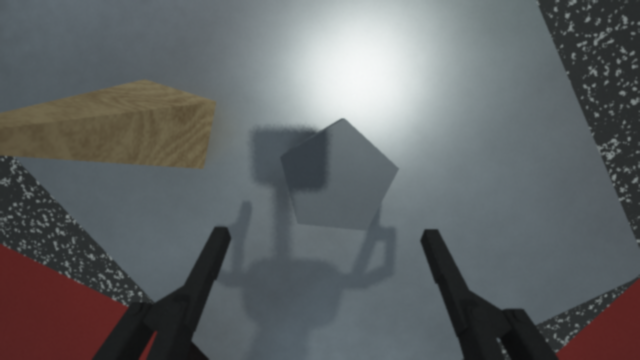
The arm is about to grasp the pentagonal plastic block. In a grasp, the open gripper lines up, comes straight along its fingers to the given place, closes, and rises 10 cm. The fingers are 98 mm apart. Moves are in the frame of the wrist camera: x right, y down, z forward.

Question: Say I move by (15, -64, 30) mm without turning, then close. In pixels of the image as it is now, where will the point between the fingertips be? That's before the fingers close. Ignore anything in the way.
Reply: (347, 121)

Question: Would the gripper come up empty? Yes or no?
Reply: Yes
